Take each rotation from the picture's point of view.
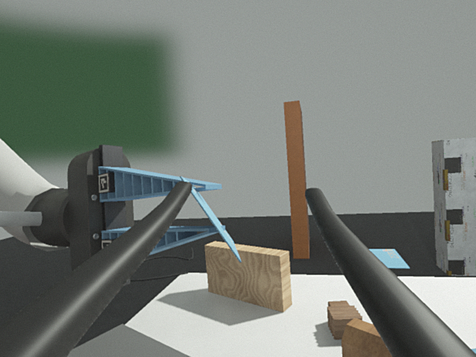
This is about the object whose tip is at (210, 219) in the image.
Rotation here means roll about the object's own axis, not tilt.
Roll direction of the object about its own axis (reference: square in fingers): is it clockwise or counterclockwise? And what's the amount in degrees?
counterclockwise, 31 degrees

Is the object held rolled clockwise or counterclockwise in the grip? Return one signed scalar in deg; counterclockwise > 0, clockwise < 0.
+31

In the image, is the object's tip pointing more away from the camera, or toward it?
toward
